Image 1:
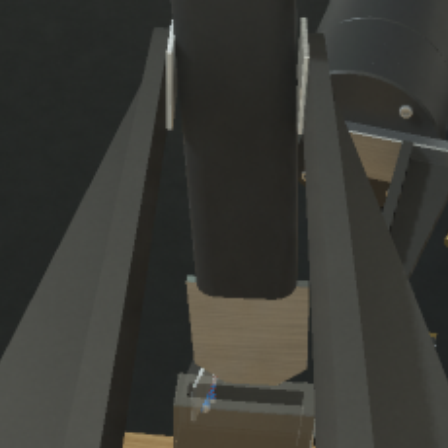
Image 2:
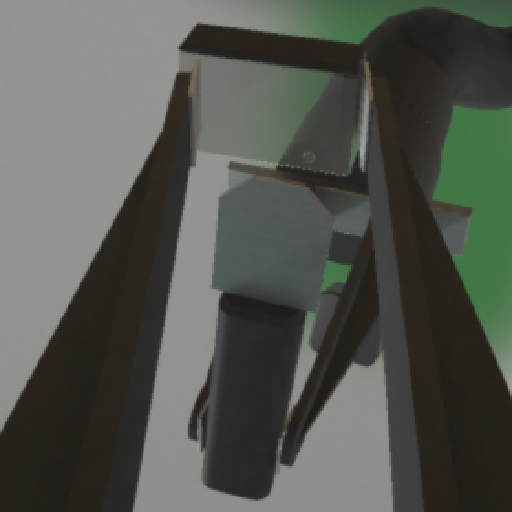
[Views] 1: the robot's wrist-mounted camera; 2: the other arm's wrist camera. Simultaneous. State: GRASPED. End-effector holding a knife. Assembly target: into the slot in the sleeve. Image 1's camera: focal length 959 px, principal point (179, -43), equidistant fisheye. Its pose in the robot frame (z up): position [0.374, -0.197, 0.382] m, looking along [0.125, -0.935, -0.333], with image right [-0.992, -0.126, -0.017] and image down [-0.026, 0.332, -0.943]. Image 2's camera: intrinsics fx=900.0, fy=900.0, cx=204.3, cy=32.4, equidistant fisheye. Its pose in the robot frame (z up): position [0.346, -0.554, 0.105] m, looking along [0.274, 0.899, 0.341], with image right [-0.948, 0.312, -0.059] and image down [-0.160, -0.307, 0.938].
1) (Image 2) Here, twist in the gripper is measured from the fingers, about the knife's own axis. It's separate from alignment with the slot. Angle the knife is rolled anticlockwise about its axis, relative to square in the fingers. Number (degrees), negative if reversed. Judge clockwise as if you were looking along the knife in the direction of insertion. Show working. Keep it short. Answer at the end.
Across its tip, its midline runs from (253, 176) to (307, 187)
Square in the fingers, that would run from (254, 174) to (306, 188)
So it's rolled about 5° clockwise
Answer: -5
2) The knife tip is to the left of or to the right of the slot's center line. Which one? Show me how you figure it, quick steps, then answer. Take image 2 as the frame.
Tip at (280, 181), slot at (270, 149)
Gap along the axis ≈ 12.3 mm
Pushed straight in, it lands at (281, 137)
Its miss has a component of 11.2 px to the right
Scale that way ≈ 4.51 px/mm
Offset = 11.2 / 4.51 = 2.5 mm
Answer: right
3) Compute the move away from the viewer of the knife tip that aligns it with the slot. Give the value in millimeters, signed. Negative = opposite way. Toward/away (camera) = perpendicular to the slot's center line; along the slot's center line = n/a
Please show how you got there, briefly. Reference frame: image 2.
Image 2: tip at (280, 181), slot at (270, 149)
Image 1: tip at (251, 382), slot at (246, 394)
Let g be the gap along the axis, d the offset away from image 2's camera, and s the offset to the right in image 2
s ≈ 2.5 mm
In image 2 it looks 7.5 mm out along the axis: 0.83 g - 0.55 d = 7.5
In image 1 it looks 3.1 mm out along the axis: 0.6 g - 0.77 d - 0.2 s = 3.1
Solving: g = 12.3 mm, d = 4.9 mm
Answer: -4.9
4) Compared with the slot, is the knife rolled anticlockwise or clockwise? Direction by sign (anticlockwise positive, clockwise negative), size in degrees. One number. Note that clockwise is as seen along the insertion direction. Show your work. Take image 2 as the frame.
Across its tip, its midline runs from (253, 176) to (307, 187)
Matched to the slot, that would run from (253, 175) to (306, 188)
So it's rolled about 1° clockwise
Answer: -1
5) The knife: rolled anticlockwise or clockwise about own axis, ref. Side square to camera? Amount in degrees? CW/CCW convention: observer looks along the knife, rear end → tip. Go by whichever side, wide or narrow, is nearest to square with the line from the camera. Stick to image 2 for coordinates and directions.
8° anticlockwise
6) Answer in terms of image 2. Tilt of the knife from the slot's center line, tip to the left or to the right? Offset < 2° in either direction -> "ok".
right
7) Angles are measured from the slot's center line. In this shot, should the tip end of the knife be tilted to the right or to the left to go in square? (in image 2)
It should be tilted to the left.
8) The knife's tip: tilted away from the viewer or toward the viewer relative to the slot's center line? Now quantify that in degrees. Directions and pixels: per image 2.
1° toward
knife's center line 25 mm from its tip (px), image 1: (249, 319)
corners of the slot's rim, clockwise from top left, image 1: (189, 382), (304, 391), (303, 405), (186, 396)
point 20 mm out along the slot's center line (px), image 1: (249, 347)
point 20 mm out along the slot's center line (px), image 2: (267, 220)
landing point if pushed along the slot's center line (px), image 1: (249, 410)
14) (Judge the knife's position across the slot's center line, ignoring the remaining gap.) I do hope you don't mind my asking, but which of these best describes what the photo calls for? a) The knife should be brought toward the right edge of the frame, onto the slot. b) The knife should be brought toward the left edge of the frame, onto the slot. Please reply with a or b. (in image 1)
b
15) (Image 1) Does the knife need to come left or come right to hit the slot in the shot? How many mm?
Left, 1.2 mm
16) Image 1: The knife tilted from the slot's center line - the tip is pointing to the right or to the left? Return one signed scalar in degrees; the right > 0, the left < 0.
4
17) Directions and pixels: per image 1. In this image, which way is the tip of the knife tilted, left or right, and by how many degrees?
Right, 4 degrees
